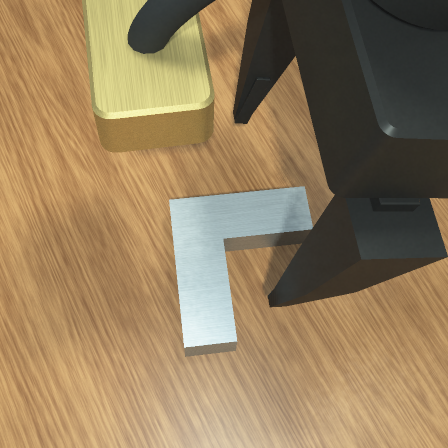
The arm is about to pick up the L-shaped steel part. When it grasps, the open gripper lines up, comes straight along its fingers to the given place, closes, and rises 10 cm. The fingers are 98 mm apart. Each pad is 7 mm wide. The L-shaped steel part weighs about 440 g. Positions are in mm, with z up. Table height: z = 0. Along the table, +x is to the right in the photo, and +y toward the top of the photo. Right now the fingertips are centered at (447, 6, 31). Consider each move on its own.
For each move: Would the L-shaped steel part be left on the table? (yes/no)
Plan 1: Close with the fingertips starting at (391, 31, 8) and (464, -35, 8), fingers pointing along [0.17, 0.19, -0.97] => no
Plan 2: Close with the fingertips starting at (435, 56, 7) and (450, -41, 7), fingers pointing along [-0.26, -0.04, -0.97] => no
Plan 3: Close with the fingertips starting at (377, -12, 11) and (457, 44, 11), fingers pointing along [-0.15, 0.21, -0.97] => yes
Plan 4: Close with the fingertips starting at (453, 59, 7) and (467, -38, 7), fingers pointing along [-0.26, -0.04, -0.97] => no
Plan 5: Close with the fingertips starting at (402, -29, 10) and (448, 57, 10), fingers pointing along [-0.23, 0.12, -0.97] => yes
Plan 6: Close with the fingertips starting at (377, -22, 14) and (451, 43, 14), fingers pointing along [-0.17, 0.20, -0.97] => yes
